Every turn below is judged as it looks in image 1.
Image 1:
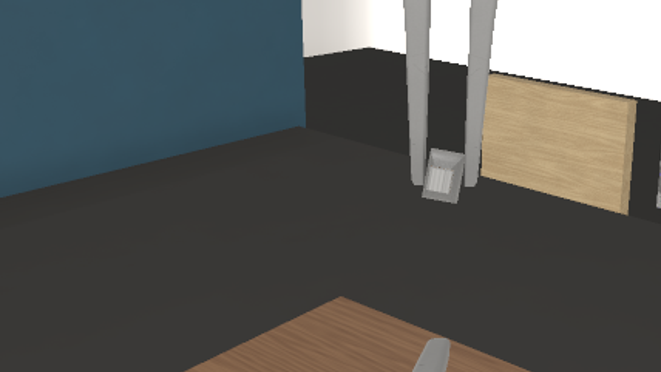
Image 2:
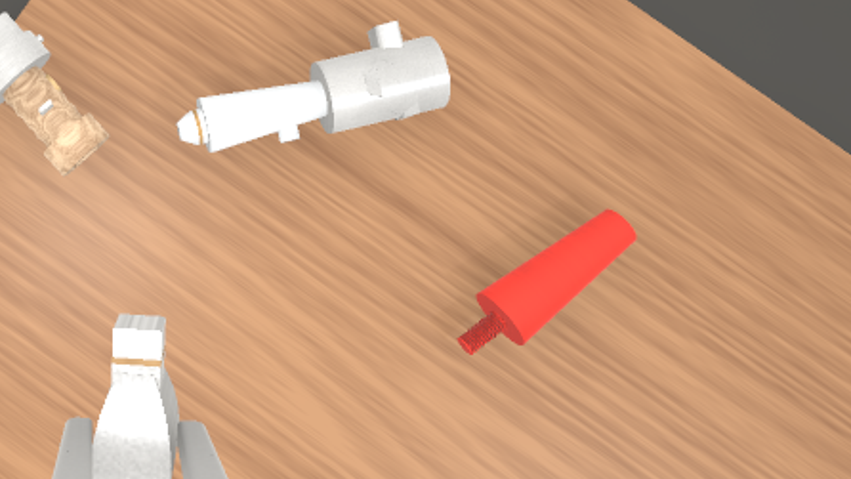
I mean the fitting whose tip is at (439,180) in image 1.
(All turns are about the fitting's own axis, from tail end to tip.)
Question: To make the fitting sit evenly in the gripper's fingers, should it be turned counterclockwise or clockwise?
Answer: Counterclockwise
